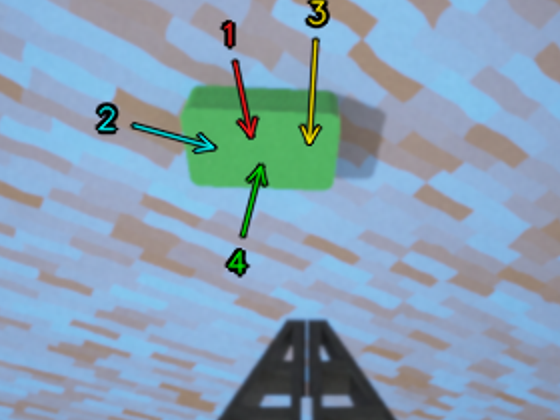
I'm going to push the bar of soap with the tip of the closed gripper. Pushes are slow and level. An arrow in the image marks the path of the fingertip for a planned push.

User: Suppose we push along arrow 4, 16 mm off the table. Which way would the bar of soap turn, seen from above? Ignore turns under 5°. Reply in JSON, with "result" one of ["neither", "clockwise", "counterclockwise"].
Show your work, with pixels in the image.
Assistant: The push goes from (243, 235) to (260, 166).
In the image, it goes mostly up.
The center of mass is at (263, 139). Projected to the push's height, it's at (262, 145).
The push's line passes through the center of mass.
Pushing up, through the center of mass, slides it with almost no turn.
Answer: {"result": "neither"}
